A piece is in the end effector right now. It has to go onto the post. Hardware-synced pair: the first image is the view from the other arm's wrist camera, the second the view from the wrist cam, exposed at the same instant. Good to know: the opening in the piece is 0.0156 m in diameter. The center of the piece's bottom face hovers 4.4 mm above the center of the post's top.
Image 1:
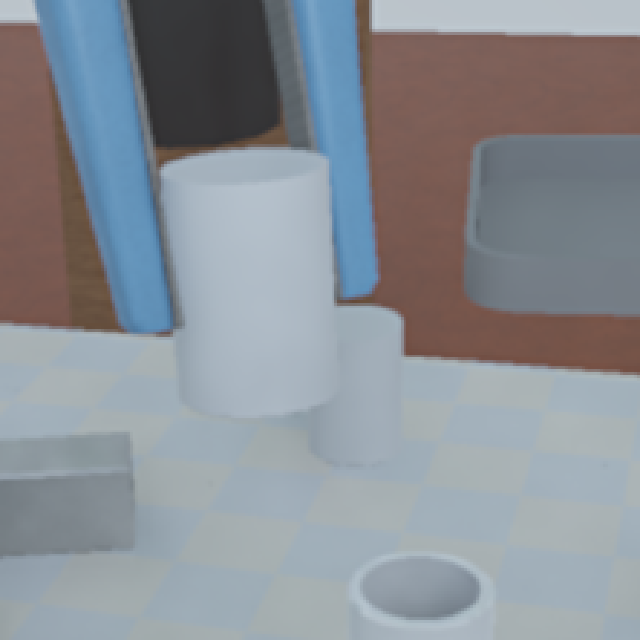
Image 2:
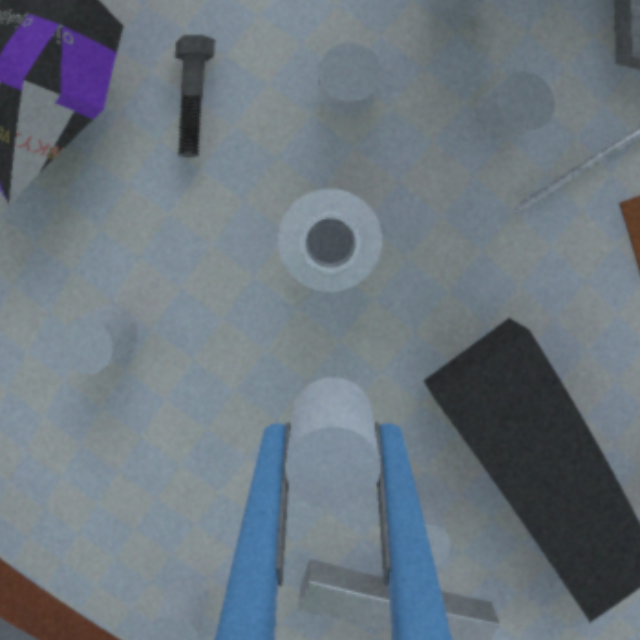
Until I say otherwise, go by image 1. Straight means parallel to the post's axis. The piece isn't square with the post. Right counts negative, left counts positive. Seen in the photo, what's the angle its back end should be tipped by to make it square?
-2°

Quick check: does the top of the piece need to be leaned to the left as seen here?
No.

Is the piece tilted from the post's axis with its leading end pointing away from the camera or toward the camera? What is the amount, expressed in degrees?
toward, 5°

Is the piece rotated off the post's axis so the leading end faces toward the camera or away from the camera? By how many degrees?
toward, 5°

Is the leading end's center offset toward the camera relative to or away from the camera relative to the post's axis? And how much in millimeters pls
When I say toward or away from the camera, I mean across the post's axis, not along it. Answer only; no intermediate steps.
away, 39 mm

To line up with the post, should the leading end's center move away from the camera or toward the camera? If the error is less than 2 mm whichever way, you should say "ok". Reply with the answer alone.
toward
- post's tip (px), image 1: [420, 587]
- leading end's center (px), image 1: [258, 391]
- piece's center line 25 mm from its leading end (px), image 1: [245, 193]
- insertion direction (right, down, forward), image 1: [0.05, 0.91, 0.41]
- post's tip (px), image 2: [330, 243]
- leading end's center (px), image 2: [332, 413]
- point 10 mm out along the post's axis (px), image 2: [331, 244]
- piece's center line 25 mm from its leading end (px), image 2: [332, 462]
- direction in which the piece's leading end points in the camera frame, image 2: [0.00, -0.42, 0.91]
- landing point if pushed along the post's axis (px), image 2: [332, 408]
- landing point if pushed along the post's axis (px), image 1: [259, 423]

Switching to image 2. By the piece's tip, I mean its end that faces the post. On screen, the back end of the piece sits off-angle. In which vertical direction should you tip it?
Up

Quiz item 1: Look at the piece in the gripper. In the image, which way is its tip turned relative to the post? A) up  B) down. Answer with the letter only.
A
